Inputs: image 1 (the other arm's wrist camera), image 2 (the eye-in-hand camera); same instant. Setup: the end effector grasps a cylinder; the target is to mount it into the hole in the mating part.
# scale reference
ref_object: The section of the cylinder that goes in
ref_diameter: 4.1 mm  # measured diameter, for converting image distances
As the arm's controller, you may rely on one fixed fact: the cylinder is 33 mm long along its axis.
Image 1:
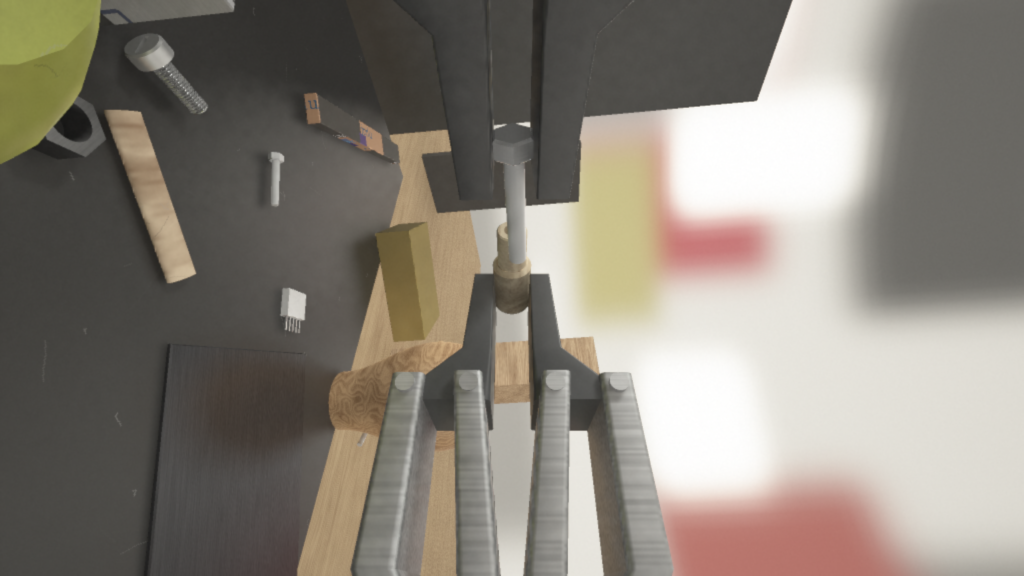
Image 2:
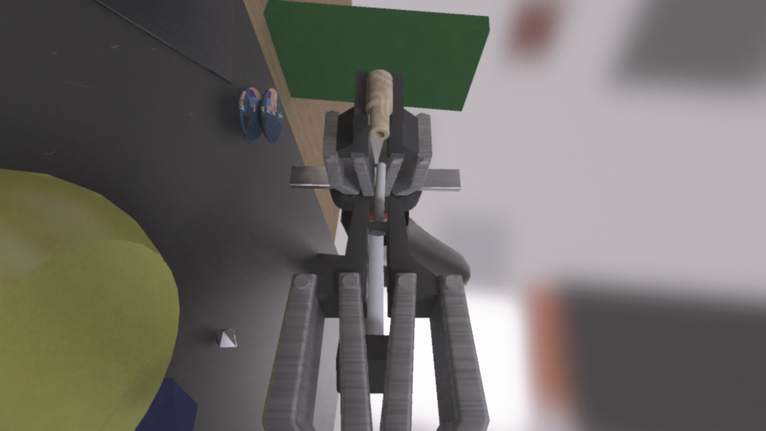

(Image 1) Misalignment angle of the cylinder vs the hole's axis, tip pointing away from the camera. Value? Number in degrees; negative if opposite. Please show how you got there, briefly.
If it were straight, the cylinder would be seen about 45° from end-on
It's seen about 44° from end-on
Its tail end leans 45 - 44 = 1° closer to the camera, so its tip points farther from the camera
Final answer: +1

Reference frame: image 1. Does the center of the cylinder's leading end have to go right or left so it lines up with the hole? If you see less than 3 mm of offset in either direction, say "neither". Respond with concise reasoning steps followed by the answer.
Tip at x=517, y=259, hole at x=512, y=230
Gap along the axis ≈ 4.1 mm
Pushed straight in, it lands at x=517, y=270
Its miss has a component of 5.7 px right
Scale that way ≈ 3.84 px/mm
Offset = 5.7 / 3.84 = 1.5 mm
Final answer: neither

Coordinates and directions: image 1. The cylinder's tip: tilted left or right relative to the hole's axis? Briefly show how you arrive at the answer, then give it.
Tip at x=517, y=259
30 mm back along its center line: x=513, y=146
If it were straight, that would be at x=519, y=144
The difference has a component of 6.1 px left
At about 5.35 px/mm, that's 6.1 / 5.35 = 1.1 mm
Its tail end leans asin(1.1 / 30) = 2° that way, so its tip points right
Final answer: right

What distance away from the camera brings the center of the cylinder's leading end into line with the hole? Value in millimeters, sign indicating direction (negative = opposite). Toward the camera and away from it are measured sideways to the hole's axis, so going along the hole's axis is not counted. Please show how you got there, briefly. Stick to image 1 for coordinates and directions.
Image 1: tip at x=517, y=259, hole at x=512, y=230
Image 2: tip at x=381, y=164, hole at x=379, y=134
Let g be the gap along the axis, d the offset away from image 1's camera, and s the offset to the right in image 1
s ≈ 1.5 mm
In image 1 it looks -6.9 mm out along the axis: 0.76 g + 0.65 d - 0.01 s = -6.9
In image 2 it looks 12.7 mm out along the axis: 0.78 g - 0.62 d + 0.02 s = 12.7
Solving: g = 4.1 mm, d = -15.3 mm
Final answer: +15.3
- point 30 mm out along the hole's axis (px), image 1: x=512, y=125
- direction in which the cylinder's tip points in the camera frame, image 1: [0.04, 0.65, 0.76]
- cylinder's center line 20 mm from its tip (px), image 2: x=379, y=205
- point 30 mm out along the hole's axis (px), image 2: x=378, y=201
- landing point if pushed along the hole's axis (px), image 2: x=381, y=156
